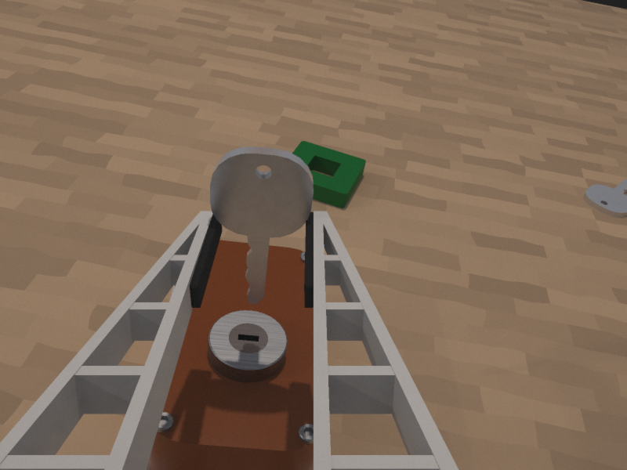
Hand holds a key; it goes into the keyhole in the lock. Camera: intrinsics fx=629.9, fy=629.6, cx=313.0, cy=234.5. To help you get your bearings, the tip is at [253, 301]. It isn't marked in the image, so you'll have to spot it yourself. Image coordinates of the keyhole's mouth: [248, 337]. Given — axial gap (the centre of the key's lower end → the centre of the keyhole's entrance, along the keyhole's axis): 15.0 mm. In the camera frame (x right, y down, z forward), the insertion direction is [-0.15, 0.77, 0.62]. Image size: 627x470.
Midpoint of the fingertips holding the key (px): [264, 221]
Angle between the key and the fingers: 78 degrees
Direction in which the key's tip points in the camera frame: [-0.12, 0.77, 0.63]
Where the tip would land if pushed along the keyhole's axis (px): [248, 336]

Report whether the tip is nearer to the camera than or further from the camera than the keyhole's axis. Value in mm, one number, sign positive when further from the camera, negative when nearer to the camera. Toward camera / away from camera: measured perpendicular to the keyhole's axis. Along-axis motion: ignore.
+0.7

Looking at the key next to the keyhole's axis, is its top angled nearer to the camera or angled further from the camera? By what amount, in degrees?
1 degree nearer

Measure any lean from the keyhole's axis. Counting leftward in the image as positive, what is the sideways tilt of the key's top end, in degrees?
2°

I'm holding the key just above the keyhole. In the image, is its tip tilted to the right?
Yes

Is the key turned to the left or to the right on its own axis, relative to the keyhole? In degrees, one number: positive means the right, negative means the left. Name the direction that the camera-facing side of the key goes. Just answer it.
0
